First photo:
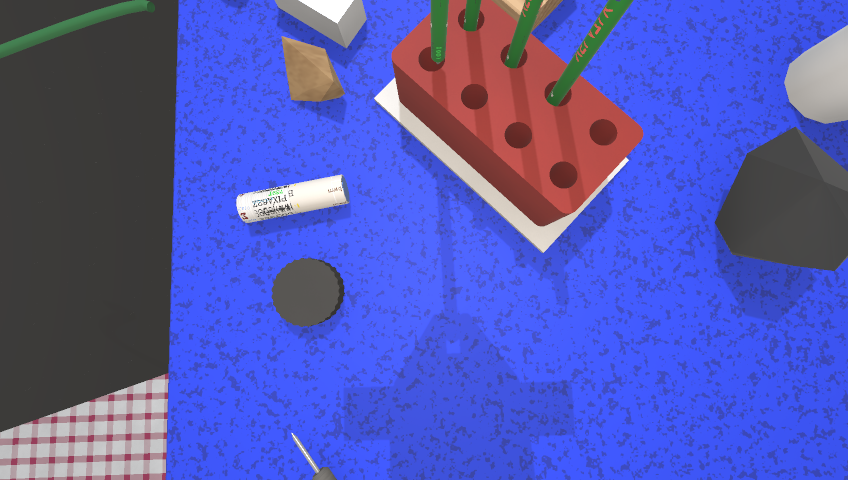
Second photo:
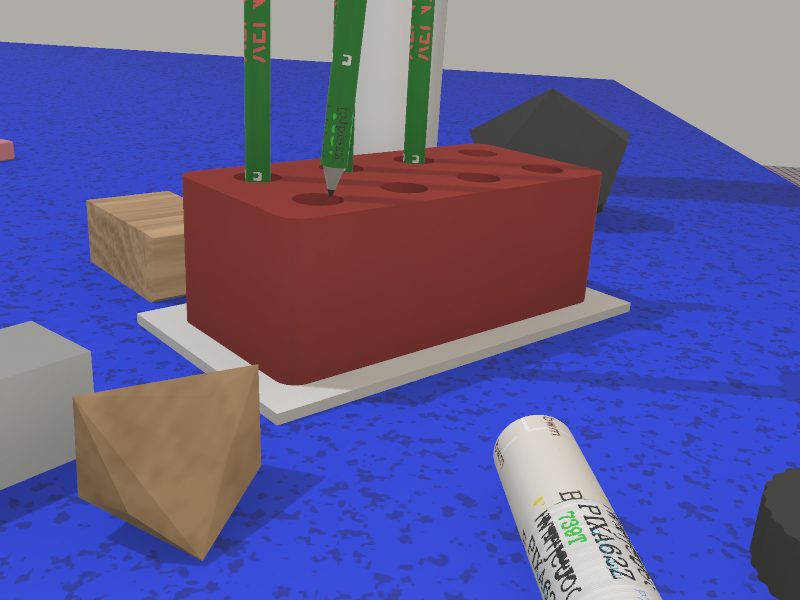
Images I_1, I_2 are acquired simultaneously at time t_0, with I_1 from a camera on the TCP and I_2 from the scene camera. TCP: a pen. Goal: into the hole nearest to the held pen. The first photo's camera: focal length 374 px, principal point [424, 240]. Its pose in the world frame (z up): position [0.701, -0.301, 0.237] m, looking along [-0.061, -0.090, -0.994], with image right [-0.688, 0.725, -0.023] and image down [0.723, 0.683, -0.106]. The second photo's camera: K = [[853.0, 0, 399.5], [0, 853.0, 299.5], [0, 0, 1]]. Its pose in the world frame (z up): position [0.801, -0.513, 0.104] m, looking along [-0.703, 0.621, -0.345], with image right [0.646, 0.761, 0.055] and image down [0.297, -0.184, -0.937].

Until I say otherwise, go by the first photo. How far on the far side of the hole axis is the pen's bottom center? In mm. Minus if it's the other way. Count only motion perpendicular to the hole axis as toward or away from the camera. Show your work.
The first photo: bottom at [437, 63], hole at [431, 59]
The second photo: bottom at [330, 196], hole at [317, 199]
Let g be the gap along the axis, d the offset away from the first photo's camera, and s the offset to the right in the first photo
s ≈ 3.3 mm
In the first photo it looks -2.3 mm out along the axis: 0.53 g + 0.85 d - 0.01 s = -2.3
In the second photo it looks 0.8 mm out along the axis: 0.97 g + 0.05 d + 0.23 s = 0.8
Solving: g = 0.2 mm, d = -2.8 mm
=> -2.8

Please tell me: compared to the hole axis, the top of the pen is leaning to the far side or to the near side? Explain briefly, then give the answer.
Bottom at [437, 63]
30 mm back along its center line: [438, 30]
If it were straight, that would be at [438, 25]
The difference has a component of 5.2 px to the near side
At about 2.07 px/mm, that's 5.2 / 2.07 = 2.5 mm
Its top leans asin(2.5 / 30) = 5° that way, so its bottom points to the far side
=> Near side

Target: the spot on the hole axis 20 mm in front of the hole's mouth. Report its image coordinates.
[431, 34]

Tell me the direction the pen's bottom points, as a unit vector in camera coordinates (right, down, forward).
[0.02, 0.02, 1.00]

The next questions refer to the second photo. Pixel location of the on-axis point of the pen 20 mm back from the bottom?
[338, 123]

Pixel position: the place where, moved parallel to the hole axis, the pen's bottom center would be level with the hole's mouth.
[330, 197]

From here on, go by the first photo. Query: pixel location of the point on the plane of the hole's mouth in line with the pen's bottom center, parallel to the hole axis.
[437, 64]
